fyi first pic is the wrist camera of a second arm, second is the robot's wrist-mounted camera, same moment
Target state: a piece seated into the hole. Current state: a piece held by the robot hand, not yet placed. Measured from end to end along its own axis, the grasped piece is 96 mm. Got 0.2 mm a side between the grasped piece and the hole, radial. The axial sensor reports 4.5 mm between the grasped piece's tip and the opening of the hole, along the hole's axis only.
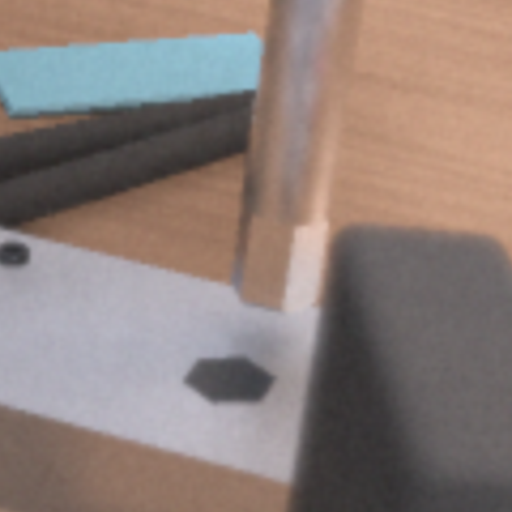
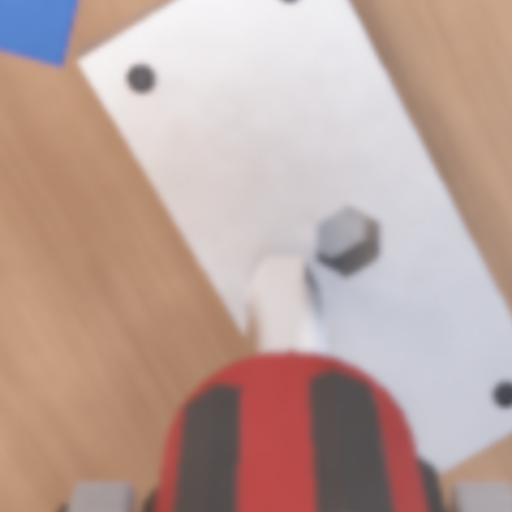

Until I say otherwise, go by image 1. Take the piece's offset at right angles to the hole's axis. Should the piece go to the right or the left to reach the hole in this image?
The left
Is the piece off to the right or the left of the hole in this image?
The right
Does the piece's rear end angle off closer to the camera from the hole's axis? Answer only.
no
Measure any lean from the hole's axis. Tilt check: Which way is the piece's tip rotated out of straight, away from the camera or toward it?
The tip is rotated 9° toward the camera.
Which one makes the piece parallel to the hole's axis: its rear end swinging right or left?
left
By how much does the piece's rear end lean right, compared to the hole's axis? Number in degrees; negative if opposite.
3
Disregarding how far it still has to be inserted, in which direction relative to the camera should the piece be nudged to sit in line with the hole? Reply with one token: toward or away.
toward
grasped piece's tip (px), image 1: [272, 297]
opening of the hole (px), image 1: [229, 380]
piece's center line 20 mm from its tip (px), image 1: [299, 117]
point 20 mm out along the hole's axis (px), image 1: [245, 207]
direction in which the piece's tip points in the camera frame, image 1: [-0.13, 0.93, 0.33]
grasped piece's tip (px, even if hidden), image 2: [283, 286]
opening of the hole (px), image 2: [348, 241]
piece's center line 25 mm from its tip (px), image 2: [286, 357]
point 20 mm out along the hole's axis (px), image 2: [379, 279]
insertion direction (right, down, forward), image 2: [-0.14, -0.38, 0.91]
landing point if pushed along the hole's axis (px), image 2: [278, 277]
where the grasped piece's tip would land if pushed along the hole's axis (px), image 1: [268, 334]
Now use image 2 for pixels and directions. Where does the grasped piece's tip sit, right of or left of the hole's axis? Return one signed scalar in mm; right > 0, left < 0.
-9.3
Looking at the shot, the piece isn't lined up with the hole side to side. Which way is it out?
Left
